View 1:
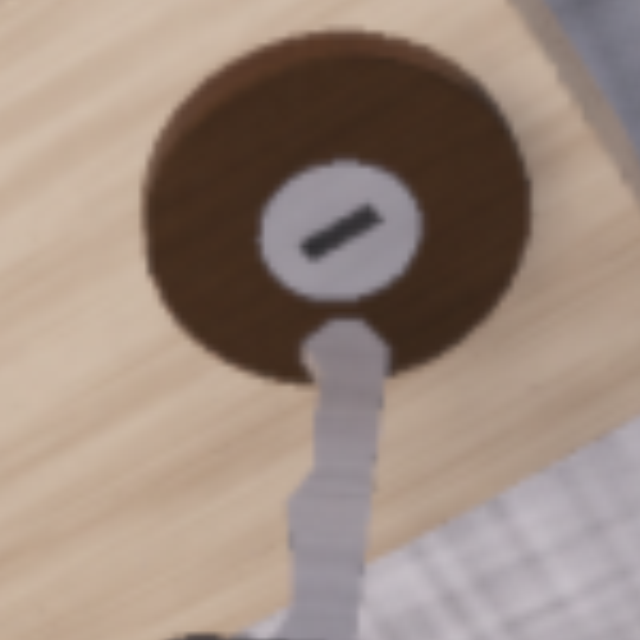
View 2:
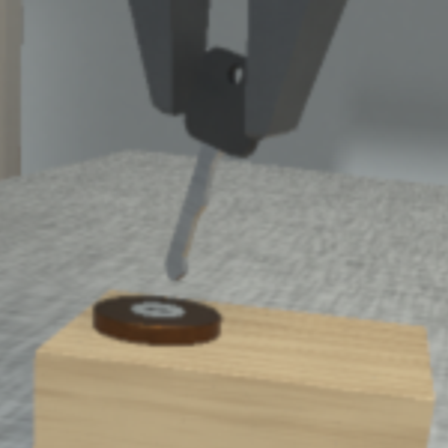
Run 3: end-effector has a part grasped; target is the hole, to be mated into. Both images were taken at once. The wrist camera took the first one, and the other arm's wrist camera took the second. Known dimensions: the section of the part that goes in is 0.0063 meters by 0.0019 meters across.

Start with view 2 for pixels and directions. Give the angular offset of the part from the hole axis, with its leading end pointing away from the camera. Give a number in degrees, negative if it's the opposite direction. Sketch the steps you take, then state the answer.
If it were straight, the part would be seen about 78° from end-on
It's seen about 76° from end-on
Its rear end leans 78 - 76 = 2° closer to the camera, so its leading end points farther from the camera
So: 2

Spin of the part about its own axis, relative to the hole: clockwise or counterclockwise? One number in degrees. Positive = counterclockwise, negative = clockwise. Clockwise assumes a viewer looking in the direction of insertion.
-32

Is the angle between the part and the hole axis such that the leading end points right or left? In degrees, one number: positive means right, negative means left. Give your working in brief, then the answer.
Leading end at [172, 279]
50 mm back along its center line: [241, 65]
If it were straight, that would be at [187, 52]
The difference has a component of 54.7 px right
At about 4.6 px/mm, that's 54.7 / 4.6 = 11.9 mm
Its rear end leans asin(11.9 / 50) = 14° that way, so its leading end points left
So: -14

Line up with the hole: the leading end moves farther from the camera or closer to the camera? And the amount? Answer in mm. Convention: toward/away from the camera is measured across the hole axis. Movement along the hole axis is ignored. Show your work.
View 2: leading end at [172, 279], hole at [157, 310]
View 1: leading end at [348, 328], hole at [340, 232]
Let g be the gap along the axis, d the offset away from view 2's camera, and s the offset to the right in view 2
s ≈ 3.0 mm
In view 2 it looks 7.3 mm out along the axis: 0.97 g + 0.24 d = 7.3
In view 1 it looks 7.2 mm out along the axis: 0.54 g + 0.72 d + 0.44 s = 7.2
Solving: g = 6.8 mm, d = 3.1 mm
So: 3.1 mm closer
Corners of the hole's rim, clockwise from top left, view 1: [296, 243], [369, 201], [384, 221], [311, 263]
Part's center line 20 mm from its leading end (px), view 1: [321, 523]
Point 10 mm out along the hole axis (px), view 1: [356, 304]
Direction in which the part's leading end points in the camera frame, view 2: [-0.32, 0.87, 0.38]
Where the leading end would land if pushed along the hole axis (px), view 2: [170, 307]
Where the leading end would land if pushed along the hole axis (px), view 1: [338, 279]

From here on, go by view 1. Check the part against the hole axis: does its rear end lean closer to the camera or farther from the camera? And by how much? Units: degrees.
5° farther

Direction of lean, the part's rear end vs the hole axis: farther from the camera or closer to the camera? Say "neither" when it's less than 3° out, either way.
Farther

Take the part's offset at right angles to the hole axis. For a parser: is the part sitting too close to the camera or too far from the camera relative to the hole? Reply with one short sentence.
It is too far from the camera.

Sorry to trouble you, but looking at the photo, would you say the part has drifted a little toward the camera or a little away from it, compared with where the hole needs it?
away
